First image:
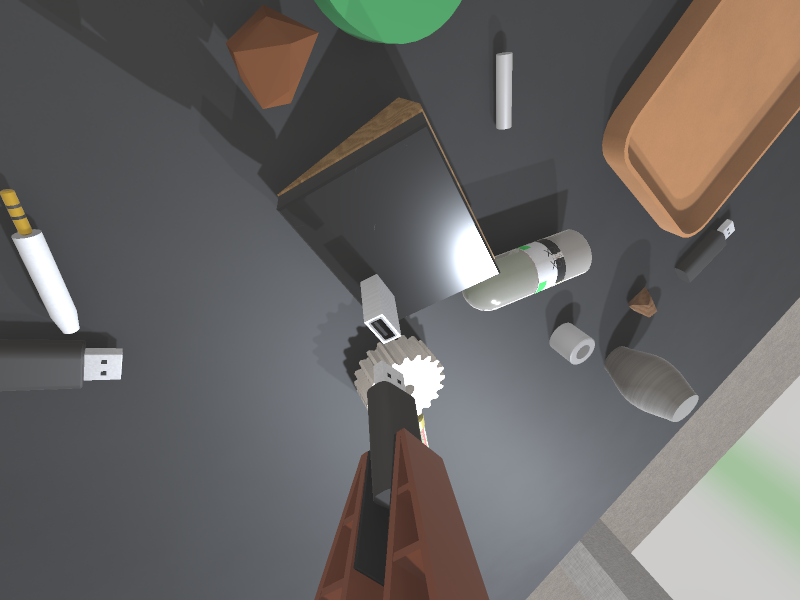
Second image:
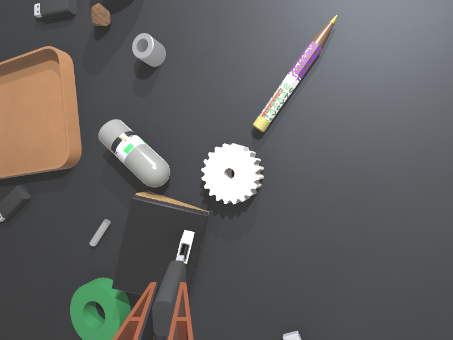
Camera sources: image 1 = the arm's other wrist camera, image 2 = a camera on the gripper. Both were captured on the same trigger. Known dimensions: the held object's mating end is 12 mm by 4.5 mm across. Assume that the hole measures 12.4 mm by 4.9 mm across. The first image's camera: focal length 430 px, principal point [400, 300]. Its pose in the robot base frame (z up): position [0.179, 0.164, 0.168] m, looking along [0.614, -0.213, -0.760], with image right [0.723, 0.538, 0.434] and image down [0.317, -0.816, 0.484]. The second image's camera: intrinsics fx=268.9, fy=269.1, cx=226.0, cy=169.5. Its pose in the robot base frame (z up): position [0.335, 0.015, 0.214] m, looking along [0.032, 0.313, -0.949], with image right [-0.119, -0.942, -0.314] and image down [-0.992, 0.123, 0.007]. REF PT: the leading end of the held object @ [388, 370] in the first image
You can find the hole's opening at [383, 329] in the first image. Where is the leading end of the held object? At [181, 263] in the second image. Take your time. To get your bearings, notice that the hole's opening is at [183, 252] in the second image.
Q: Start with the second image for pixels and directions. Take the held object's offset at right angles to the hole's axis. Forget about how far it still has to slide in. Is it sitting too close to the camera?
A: Yes

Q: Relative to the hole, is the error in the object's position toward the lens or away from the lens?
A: Toward the lens

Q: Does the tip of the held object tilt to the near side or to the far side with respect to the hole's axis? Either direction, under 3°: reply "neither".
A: near side

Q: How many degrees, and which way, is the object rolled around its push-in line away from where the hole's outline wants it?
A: 14° counterclockwise.

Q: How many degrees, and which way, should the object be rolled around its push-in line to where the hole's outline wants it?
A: 14° clockwise.

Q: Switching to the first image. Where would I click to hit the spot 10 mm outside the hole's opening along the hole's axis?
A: [385, 348]

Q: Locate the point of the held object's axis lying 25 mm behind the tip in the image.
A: [394, 427]

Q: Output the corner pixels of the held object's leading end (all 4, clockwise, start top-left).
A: [372, 366], [381, 359], [403, 374], [395, 380]

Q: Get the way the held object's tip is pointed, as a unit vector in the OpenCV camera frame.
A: [-0.10, -0.62, 0.78]

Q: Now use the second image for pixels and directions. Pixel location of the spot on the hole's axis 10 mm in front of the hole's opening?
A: [181, 258]

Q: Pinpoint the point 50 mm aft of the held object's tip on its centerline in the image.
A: [163, 318]

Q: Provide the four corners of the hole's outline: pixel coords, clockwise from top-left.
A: [182, 243], [189, 245], [185, 261], [178, 259]

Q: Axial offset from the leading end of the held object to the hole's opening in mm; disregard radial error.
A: 20.0 mm

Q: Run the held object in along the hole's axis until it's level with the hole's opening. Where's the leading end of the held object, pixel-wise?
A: [184, 251]

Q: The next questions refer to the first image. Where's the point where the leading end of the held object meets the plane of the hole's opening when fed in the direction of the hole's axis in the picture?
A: [383, 331]

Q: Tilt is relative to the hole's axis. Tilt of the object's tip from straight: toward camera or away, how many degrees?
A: Away, 5°

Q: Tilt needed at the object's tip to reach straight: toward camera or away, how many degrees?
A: Toward, 5°
